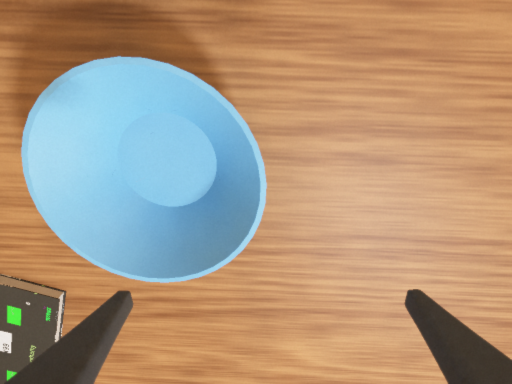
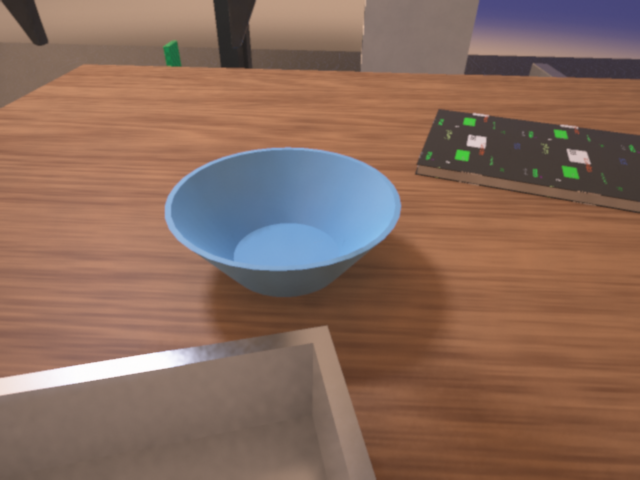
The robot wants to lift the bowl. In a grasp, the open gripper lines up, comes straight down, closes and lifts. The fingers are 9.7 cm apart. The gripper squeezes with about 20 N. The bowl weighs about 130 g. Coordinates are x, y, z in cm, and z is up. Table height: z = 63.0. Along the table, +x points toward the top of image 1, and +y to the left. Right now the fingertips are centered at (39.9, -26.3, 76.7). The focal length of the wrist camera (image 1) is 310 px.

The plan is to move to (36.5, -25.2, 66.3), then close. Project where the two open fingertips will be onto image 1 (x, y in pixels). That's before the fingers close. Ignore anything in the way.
(181, 227) and (317, 225)

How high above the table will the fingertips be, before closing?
3.3 cm

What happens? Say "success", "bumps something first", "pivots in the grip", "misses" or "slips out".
pivots in the grip

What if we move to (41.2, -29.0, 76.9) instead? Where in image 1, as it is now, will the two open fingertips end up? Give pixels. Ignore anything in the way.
(203, 273) and (500, 271)

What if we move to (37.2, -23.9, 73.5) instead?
(118, 290) and (316, 289)

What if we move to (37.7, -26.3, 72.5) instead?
(171, 269) and (361, 268)

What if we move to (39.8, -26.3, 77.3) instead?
(126, 313) and (411, 312)
